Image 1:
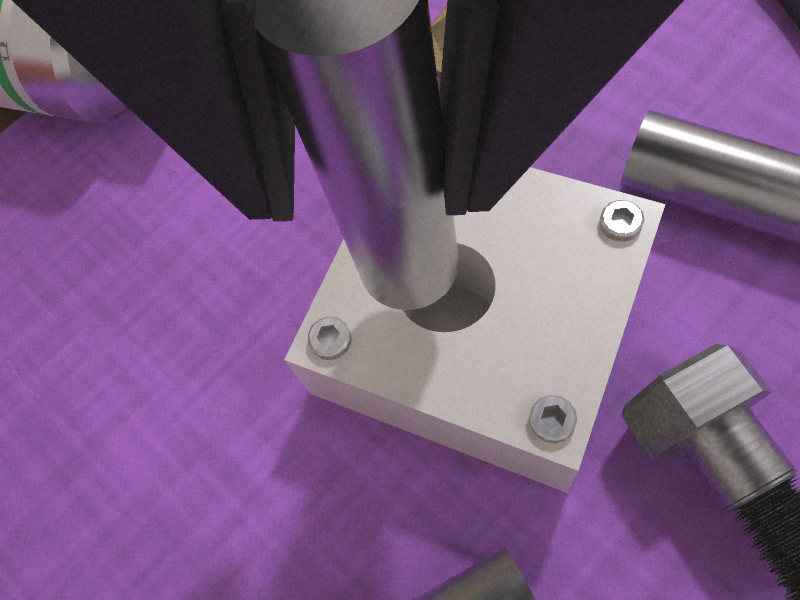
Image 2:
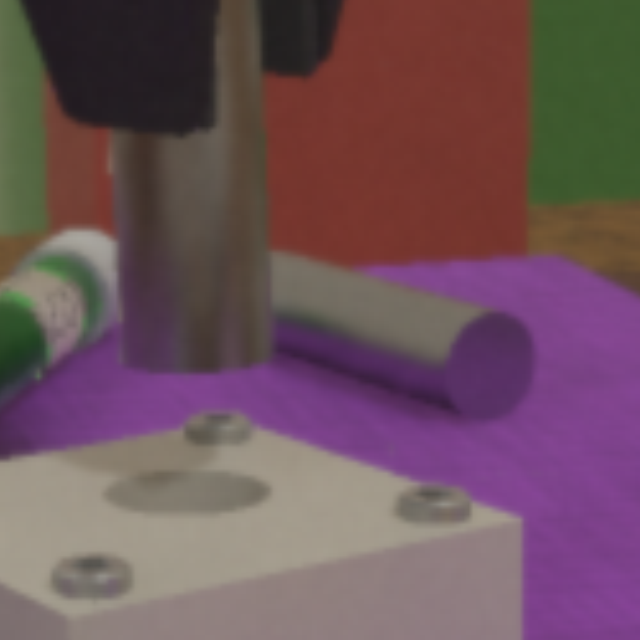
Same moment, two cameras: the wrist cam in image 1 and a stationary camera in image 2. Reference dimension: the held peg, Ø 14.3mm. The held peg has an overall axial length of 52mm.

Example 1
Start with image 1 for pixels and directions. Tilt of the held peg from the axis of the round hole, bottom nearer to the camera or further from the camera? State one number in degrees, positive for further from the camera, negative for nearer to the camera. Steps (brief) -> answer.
If it were straight, the held peg would be seen about 27° from end-on
It's seen about 26° from end-on
Its back end leans 27 - 26 = 1° nearer to the camera, so its bottom points further from the camera
Answer: 1
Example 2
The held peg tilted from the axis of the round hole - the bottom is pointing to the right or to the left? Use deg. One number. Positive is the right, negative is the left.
0
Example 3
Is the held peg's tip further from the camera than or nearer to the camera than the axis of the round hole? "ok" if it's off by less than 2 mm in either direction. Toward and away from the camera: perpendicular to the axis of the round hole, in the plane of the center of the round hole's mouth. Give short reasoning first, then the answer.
Image 1: bottom at (408, 263), round hole at (445, 286)
Image 2: bottom at (197, 358), round hole at (186, 492)
Let g be the gap along the axis, d the offset away from image 1's camera, and s the offset to the right in image 1
s ≈ -4.7 mm
In image 1 it looks 4.0 mm out along the axis: 0.43 g + 0.9 d + 0.04 s = 4.0
In image 2 it looks 12.4 mm out along the axis: 0.96 g - 0.11 d - 0.25 s = 12.4
Solving: g = 11.6 mm, d = -0.9 mm
Answer: ok
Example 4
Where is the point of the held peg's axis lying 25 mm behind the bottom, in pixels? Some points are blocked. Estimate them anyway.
(383, 169)
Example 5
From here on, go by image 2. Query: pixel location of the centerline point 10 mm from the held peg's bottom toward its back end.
(192, 252)
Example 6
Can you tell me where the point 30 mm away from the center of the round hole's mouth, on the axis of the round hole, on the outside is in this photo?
(180, 170)
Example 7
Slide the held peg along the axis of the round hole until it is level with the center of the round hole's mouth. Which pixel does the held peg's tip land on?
(200, 478)
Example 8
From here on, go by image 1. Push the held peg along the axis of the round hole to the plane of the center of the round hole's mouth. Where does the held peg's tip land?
(416, 296)
